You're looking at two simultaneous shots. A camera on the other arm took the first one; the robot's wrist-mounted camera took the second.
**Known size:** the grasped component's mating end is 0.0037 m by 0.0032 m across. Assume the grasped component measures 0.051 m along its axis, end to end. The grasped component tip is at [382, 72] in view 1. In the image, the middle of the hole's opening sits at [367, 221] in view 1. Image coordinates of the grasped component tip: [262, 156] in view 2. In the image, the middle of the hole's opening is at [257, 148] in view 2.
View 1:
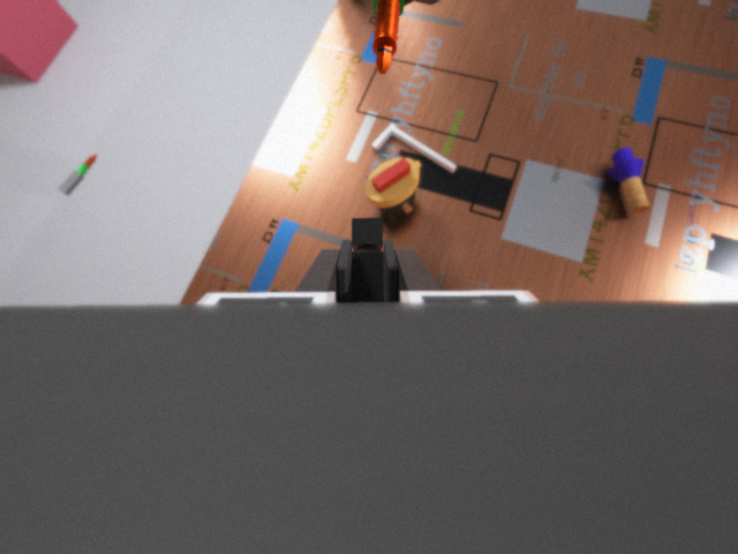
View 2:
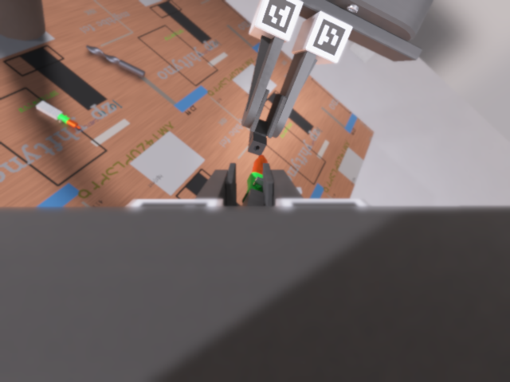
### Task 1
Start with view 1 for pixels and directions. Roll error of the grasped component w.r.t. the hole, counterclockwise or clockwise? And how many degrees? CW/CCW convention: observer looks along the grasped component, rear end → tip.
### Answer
Can't tell exactly from this view: probably between 13 deg clockwise and 19 deg counterclockwise. I'd look again from closer, or from another side.
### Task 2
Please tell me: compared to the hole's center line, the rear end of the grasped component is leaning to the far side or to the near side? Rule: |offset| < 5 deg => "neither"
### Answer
neither
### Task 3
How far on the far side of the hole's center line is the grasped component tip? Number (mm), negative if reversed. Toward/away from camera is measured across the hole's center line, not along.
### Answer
-18.2
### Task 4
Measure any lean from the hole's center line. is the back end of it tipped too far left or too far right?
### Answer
right
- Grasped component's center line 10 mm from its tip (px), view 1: [386, 28]
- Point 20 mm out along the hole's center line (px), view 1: [366, 146]
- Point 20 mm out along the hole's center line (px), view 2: [255, 174]
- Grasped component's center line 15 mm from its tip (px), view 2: [257, 179]
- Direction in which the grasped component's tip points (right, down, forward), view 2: [0.14, -0.67, 0.73]
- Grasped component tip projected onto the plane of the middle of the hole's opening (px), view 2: [264, 118]
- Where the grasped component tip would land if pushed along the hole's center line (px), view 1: [383, 201]
